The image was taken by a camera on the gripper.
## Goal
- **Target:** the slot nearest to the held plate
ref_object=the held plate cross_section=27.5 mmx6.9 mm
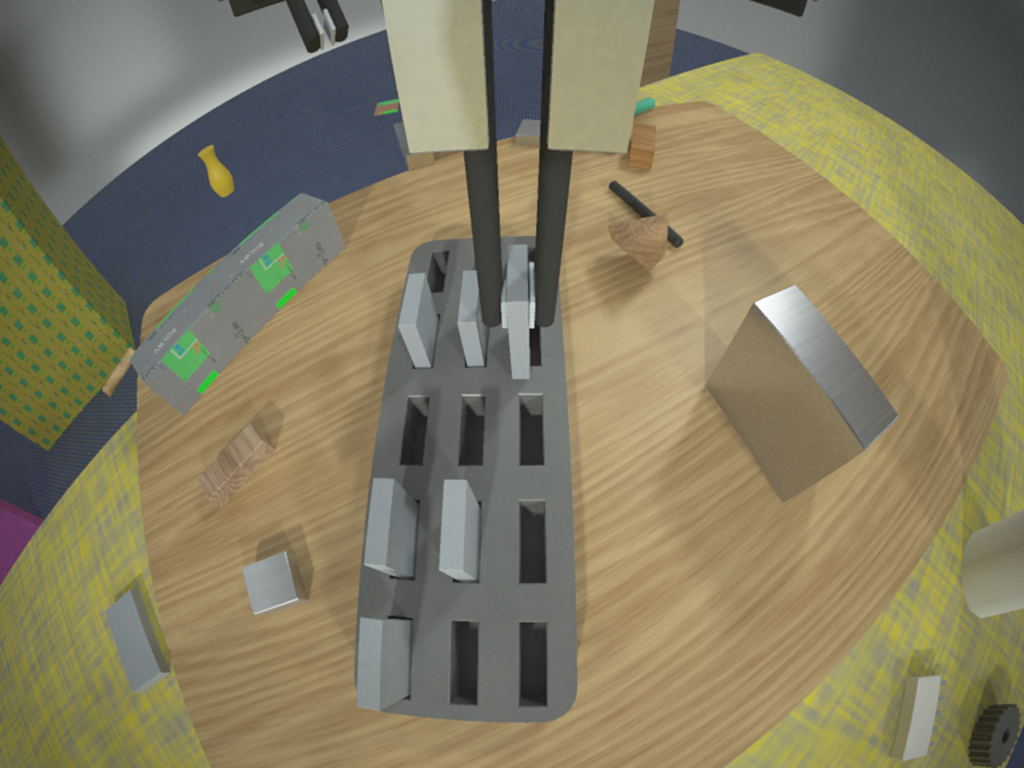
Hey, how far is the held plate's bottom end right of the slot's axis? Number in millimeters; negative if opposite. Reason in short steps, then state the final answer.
Bottom at (521, 350), slot at (529, 336)
Gap along the axis ≈ 2.2 mm
Pushed straight in, it lands at (521, 353)
Its miss has a component of 9.2 px left
Scale that way ≈ 2.34 px/mm
Offset = 9.2 / 2.34 = 3.9 mm
Answer: -3.9
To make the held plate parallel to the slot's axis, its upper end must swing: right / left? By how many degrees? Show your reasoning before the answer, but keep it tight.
Bottom at (521, 350)
30 mm back along its center line: (518, 303)
If it were straight, that would be at (518, 303)
The difference has a component of 0.4 px right
At about 2.76 px/mm, that's 0.4 / 2.76 = 0.1 mm
Its upper end leans asin(0.1 / 30) = 0° that way
Answer: 0°
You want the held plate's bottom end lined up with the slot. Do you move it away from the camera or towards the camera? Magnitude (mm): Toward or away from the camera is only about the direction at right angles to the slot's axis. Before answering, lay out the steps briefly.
Bottom at (521, 350), slot at (529, 336)
Gap along the axis ≈ 2.2 mm
Pushed straight in, it lands at (521, 353)
Its miss has a component of 16.7 px towards the camera
Scale that way ≈ 1.9 px/mm
Offset = 16.7 / 1.9 = 8.8 mm
Answer: Away, 8.8 mm
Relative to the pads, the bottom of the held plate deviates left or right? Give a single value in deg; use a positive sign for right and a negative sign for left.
+2
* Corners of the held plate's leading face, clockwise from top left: (512, 325), (528, 325), (529, 379), (512, 379)
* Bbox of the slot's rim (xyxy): [519, 310, 541, 365]
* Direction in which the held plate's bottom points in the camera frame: [0.03, 0.50, 0.87]
